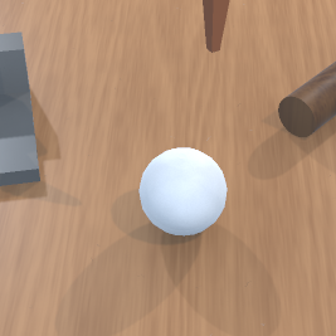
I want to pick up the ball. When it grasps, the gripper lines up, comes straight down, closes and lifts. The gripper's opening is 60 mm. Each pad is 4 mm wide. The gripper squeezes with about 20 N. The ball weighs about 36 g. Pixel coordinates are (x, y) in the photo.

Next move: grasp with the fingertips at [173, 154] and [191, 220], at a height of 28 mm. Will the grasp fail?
No.
